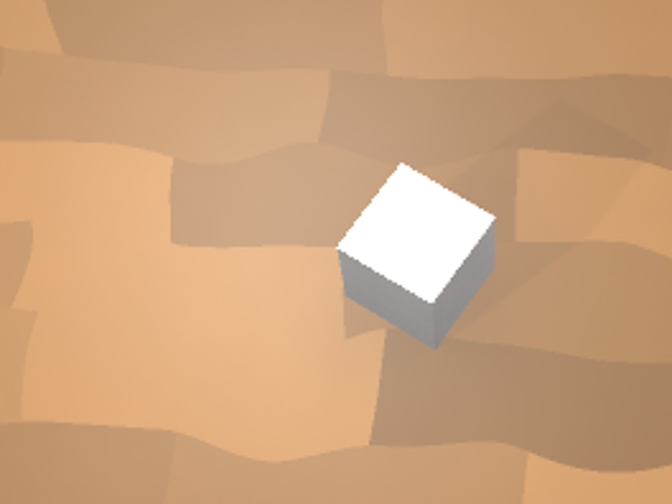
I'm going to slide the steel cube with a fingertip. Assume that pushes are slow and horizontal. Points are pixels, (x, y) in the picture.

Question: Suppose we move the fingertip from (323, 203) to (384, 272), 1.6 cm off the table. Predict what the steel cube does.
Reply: It slides, and turns counterclockwise by about 30° (seen from above).
